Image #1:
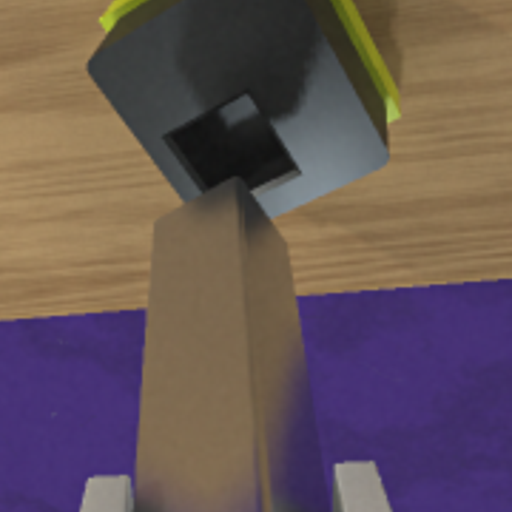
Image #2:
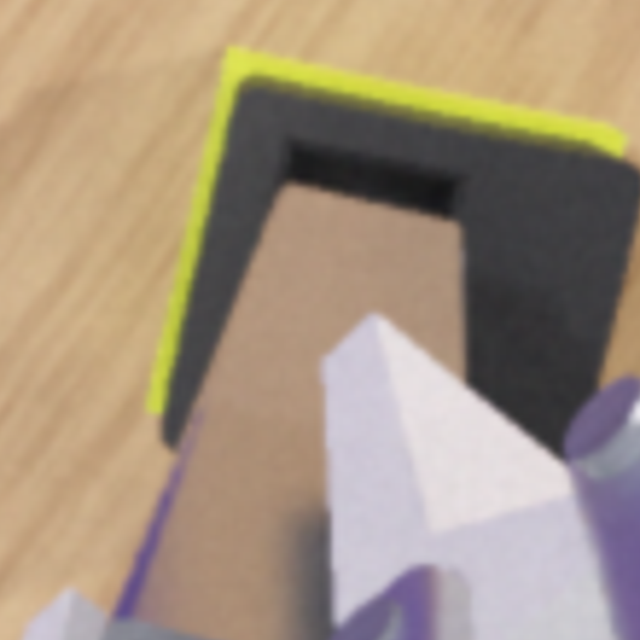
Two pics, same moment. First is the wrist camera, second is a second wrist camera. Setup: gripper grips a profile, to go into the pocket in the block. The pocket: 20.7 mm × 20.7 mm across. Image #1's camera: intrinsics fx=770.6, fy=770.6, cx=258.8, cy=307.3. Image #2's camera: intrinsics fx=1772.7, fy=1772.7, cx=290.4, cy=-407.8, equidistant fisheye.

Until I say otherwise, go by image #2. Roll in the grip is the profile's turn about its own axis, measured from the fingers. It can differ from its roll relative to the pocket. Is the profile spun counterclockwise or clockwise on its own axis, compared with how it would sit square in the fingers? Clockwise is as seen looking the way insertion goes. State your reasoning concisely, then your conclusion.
Across its leading end, its midline runs from [259, 268] to [443, 311]
Square in the fingers, that would run from [282, 227] to [419, 351]
So it's rolled about 30° counterclockwise
=> Counterclockwise

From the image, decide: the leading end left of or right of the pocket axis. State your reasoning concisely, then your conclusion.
Leading end at [351, 290], pocket at [357, 247]
Gap along the axis ≈ 29.1 mm
Pushed straight in, it lands at [336, 245]
Its miss has a component of 21.2 px left
Scale that way ≈ 8.22 px/mm
Offset = 21.2 / 8.22 = 2.6 mm
=> Left

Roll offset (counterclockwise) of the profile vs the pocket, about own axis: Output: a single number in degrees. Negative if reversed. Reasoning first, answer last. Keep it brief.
Across its leading end, its midline runs from [259, 268] to [443, 311]
Matched to the pocket, that would run from [259, 269] to [443, 310]
So it's rolled about 1° clockwise
=> -1

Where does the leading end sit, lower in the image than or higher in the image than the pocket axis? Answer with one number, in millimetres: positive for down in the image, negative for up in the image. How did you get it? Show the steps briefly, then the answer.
Leading end at [351, 290], pocket at [357, 247]
Gap along the axis ≈ 29.1 mm
Pushed straight in, it lands at [336, 245]
Its miss has a component of 2.3 px up in the image
Scale that way ≈ 7.93 px/mm
Offset = 2.3 / 7.93 = 0.3 mm
=> -0.3

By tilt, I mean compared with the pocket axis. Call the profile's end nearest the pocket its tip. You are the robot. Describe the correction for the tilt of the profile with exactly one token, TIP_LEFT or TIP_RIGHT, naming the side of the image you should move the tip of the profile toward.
TIP_LEFT

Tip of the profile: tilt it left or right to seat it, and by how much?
Left by 7°

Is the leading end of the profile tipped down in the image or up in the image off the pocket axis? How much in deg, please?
7° up

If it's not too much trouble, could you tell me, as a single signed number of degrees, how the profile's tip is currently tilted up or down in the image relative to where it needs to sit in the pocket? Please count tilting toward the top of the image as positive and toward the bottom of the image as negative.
+7°
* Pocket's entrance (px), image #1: [232, 155]
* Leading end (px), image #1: [221, 235]
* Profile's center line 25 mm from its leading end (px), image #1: [225, 317]
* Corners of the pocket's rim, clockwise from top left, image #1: [169, 138], [246, 96], [294, 172], [219, 208]
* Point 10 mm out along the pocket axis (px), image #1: [226, 177]
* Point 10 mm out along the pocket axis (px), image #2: [363, 261]
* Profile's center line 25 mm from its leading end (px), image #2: [336, 370]
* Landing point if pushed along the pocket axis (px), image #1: [239, 164]

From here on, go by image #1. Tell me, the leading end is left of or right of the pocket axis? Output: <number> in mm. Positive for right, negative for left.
2.0

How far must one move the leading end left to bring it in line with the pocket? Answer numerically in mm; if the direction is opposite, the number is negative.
2.0
